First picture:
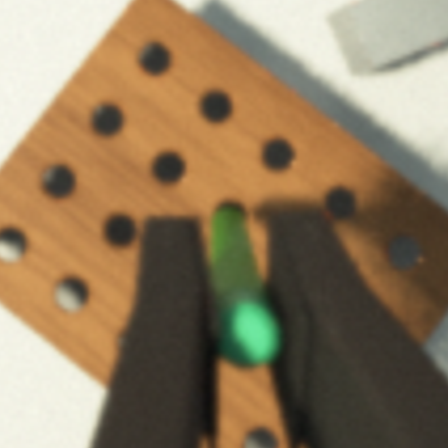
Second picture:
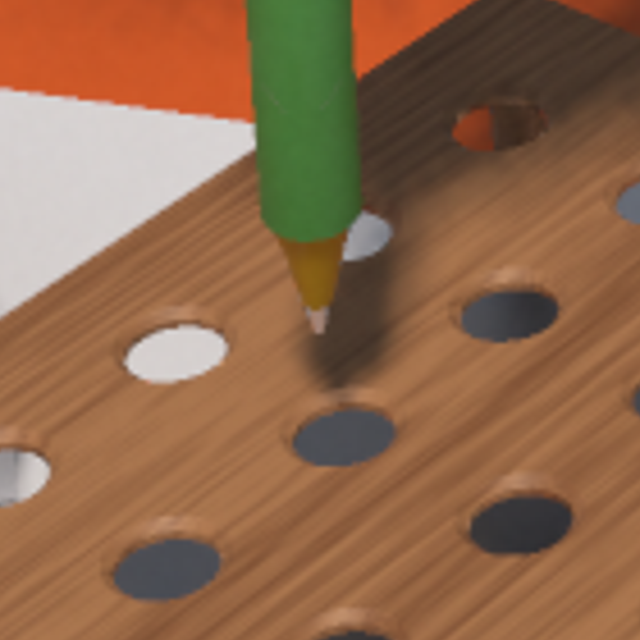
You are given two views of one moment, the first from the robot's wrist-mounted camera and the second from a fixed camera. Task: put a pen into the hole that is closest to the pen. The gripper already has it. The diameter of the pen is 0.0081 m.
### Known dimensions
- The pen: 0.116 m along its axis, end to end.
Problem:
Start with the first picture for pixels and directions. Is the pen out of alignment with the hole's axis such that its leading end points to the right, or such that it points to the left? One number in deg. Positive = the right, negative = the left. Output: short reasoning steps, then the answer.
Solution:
Leading end at (227,218)
50 mm back along its center line: (232,251)
If it were straight, that would be at (261,236)
The difference has a component of 29.4 px to the left
At about 5.27 px/mm, that's 29.4 / 5.27 = 5.6 mm
Its tail end leans asin(5.6 / 50) = 6° that way, so its leading end points to the right
Answer: +6
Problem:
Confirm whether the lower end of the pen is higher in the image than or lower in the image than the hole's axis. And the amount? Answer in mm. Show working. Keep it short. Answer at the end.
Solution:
Leading end at (227,218), hole at (232,217)
Gap along the axis ≈ 12.3 mm
Pushed straight in, it lands at (221,214)
Its miss has a component of 2.3 px toward the top of the picture
Scale that way ≈ 4.01 px/mm
Offset = 2.3 / 4.01 = 0.6 mm
Answer: 0.6 mm higher
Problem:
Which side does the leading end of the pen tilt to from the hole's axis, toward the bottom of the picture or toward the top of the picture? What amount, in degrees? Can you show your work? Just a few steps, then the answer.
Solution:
Leading end at (227,218)
50 mm back along its center line: (232,251)
If it were straight, that would be at (261,236)
The difference has a component of 15.6 px toward the bottom of the picture
At about 5.36 px/mm, that's 15.6 / 5.36 = 2.9 mm
Its tail end leans asin(2.9 / 50) = 3° that way, so its leading end points toward the top of the picture
Answer: 3° up
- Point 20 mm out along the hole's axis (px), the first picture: (243,222)
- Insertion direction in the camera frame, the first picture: [-0.01, 0.10, 0.99]
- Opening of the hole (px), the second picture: (343,426)
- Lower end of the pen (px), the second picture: (319,330)
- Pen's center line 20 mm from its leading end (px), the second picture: (307,148)
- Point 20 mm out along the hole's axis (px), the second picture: (321,233)
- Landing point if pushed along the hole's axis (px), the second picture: (332,448)
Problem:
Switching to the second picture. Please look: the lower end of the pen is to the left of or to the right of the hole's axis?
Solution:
Left
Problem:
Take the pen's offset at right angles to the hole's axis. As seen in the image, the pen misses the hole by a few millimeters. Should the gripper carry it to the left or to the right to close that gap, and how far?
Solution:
To the right, 1.1 mm
